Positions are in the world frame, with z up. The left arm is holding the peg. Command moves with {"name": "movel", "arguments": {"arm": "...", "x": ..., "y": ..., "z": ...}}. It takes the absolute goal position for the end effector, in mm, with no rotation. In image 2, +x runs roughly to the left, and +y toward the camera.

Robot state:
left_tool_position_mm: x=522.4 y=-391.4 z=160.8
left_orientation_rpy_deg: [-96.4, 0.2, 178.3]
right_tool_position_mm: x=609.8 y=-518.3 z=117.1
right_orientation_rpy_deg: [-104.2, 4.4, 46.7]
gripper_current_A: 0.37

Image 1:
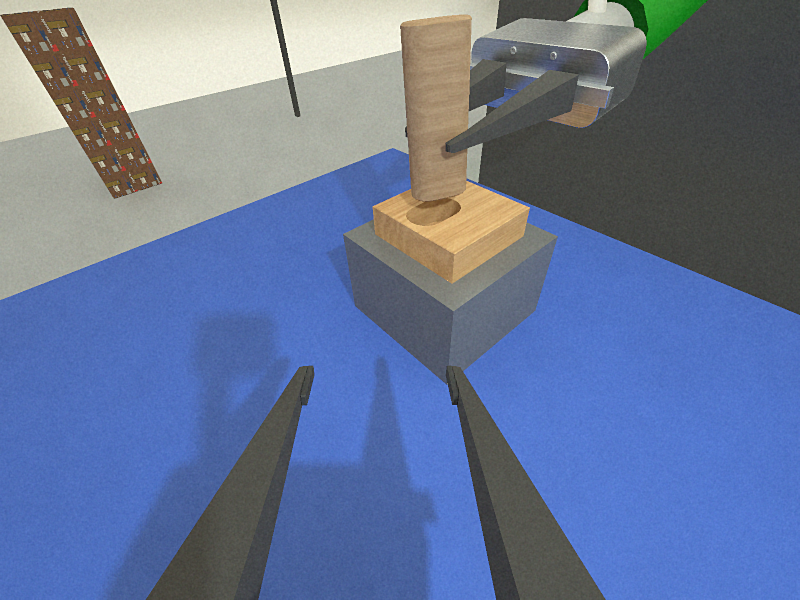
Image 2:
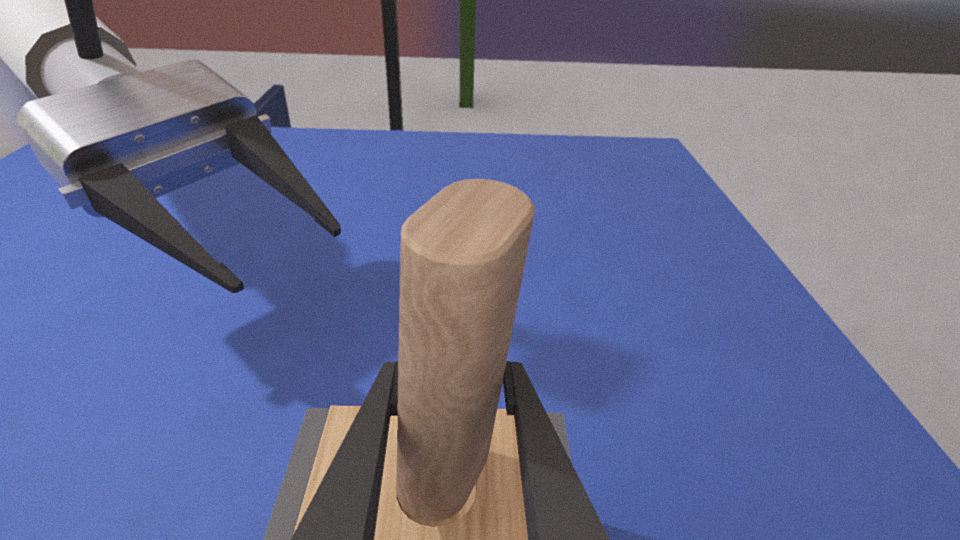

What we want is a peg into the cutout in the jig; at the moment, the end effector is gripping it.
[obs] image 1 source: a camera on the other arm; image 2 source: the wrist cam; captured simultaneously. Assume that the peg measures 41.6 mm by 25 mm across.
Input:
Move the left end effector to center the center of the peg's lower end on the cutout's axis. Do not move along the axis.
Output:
{"name": "movel", "arguments": {"arm": "left", "x": 524.9, "y": -399.4, "z": 160.8}}
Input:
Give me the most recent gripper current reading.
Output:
0.37 A
